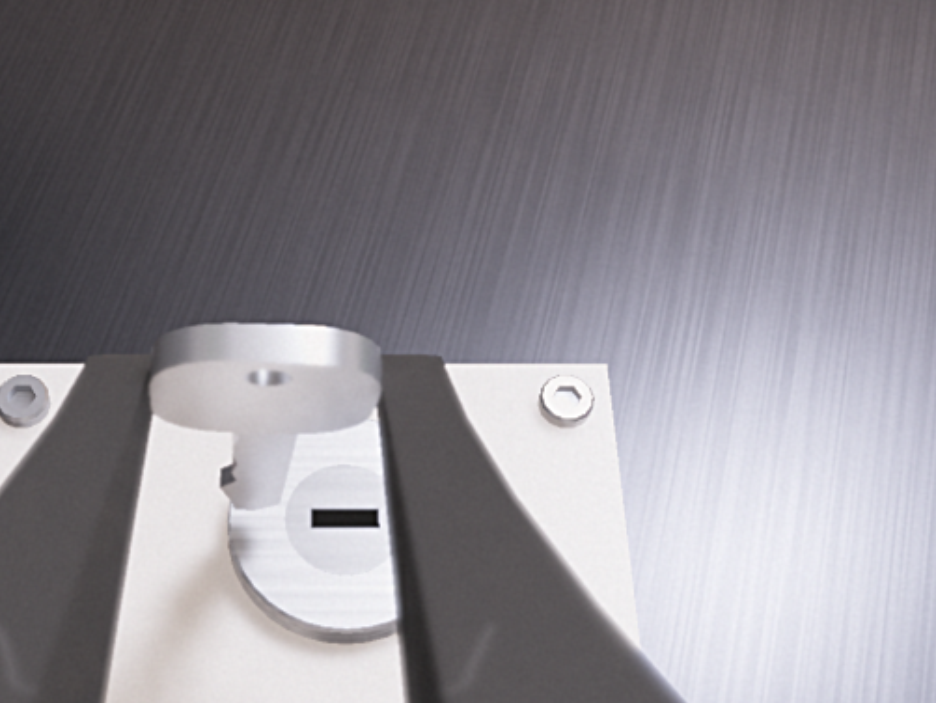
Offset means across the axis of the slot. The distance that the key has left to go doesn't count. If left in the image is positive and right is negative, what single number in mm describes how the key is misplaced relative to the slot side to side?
+11.0 mm
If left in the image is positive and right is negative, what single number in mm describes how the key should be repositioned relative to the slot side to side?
-11.0 mm
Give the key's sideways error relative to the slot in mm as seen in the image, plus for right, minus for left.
-11.0 mm
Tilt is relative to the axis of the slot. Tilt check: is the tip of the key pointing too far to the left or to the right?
left
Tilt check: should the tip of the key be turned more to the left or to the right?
right
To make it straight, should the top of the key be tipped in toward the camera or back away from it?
It should be tipped 10 degrees back away from the camera.
